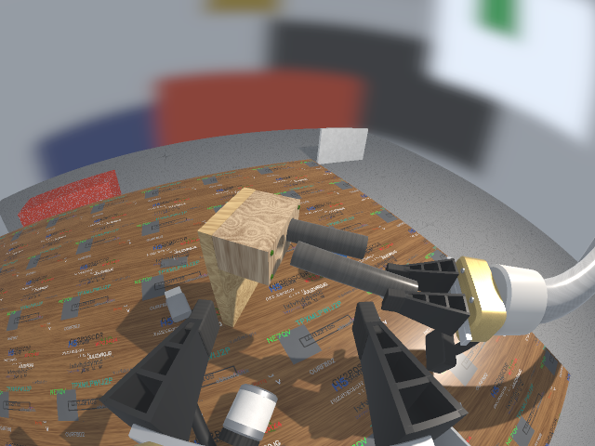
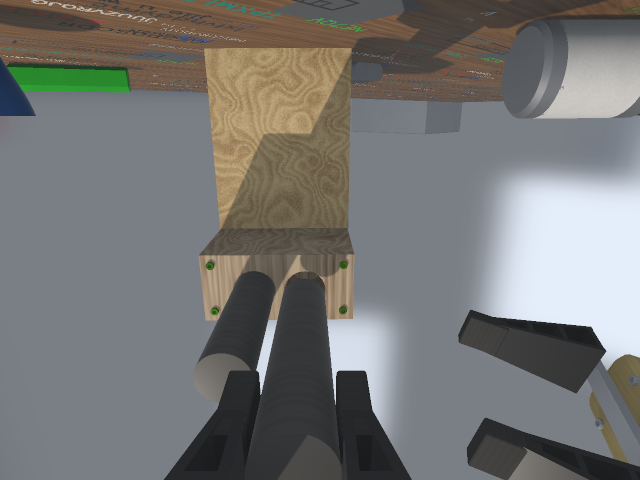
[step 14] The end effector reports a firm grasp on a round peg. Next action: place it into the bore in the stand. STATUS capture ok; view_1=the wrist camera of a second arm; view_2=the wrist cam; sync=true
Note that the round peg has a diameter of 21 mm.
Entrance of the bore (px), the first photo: [280, 248]
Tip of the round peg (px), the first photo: [294, 252]
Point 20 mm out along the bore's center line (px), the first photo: [303, 254]
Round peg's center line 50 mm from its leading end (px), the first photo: [352, 273]
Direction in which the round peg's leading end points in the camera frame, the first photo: [-0.94, -0.32, 0.14]
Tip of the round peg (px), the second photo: [303, 299]
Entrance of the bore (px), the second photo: [305, 290]
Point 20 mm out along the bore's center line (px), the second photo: [303, 309]
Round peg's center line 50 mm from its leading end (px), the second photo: [300, 349]
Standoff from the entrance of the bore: 13 mm
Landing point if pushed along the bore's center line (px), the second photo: [304, 287]
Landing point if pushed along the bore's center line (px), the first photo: [280, 249]
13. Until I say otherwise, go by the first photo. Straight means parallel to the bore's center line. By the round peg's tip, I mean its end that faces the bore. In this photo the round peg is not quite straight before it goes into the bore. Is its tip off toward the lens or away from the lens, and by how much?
Toward the lens, 4°
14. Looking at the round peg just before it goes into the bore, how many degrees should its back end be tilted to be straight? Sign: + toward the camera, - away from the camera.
+4°
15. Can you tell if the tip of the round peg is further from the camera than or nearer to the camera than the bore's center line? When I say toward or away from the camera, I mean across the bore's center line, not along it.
Further
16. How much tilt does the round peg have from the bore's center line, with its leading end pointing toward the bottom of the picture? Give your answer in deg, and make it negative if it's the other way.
-5
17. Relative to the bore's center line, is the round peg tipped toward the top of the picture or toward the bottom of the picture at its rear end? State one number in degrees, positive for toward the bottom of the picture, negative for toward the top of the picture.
5
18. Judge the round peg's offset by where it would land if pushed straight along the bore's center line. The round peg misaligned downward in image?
Yes
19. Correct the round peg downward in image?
No
